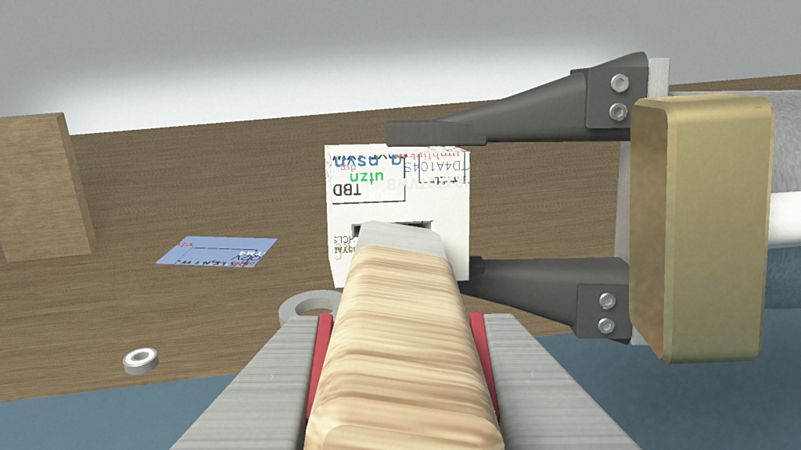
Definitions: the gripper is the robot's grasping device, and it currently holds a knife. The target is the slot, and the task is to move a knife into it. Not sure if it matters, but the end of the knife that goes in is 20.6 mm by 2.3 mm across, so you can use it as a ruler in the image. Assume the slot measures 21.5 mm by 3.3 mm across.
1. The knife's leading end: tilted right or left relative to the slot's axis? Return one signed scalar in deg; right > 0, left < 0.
9

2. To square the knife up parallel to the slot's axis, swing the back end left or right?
right

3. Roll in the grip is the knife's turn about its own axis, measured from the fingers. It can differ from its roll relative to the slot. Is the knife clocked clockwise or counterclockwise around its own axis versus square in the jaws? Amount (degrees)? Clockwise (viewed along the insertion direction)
clockwise, 10°

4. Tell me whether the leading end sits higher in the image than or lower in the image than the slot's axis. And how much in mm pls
higher, 1.4 mm

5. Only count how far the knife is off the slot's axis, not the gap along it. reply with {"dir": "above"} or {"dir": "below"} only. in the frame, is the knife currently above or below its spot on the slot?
{"dir": "above"}

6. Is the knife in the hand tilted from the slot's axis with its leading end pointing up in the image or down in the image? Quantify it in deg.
up, 1°

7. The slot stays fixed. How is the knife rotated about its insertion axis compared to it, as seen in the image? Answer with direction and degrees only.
clockwise 10 degrees

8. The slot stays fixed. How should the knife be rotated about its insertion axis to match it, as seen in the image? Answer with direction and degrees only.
counterclockwise 10 degrees

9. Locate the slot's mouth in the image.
(393, 230)

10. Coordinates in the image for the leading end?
(400, 226)

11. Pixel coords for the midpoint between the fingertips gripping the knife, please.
(401, 334)

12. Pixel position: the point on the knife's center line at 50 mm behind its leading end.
(400, 280)

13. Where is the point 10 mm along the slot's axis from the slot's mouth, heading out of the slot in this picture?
(399, 238)

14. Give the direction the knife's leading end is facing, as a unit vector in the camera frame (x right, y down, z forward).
[0.00, -0.21, 0.98]

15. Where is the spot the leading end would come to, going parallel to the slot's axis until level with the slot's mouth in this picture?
(399, 225)
